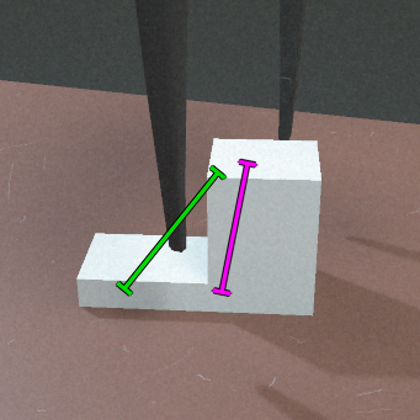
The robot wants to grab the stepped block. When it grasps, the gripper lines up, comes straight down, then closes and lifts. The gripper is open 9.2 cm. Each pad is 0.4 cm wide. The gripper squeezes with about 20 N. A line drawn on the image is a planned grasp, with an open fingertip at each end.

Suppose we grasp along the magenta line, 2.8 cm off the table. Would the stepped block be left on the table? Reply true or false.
false
